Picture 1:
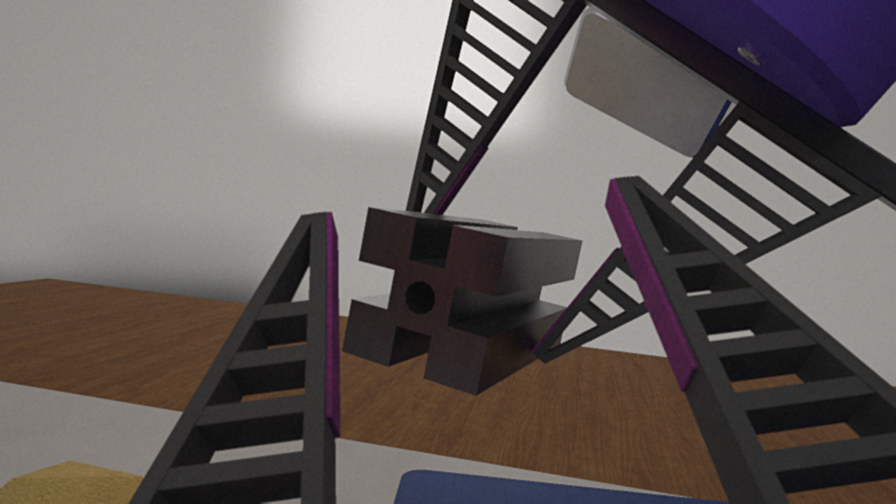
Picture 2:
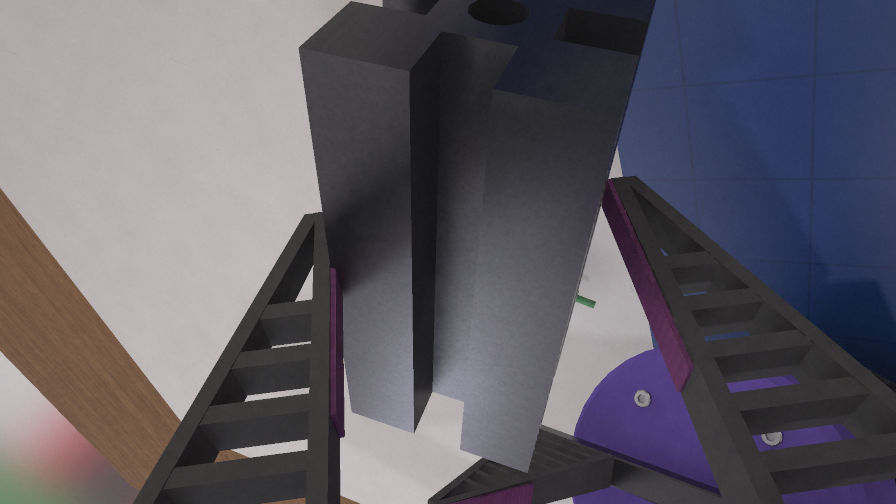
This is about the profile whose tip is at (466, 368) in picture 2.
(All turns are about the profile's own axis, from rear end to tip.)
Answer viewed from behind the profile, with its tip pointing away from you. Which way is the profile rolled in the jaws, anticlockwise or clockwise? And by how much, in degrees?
Clockwise, 27 degrees
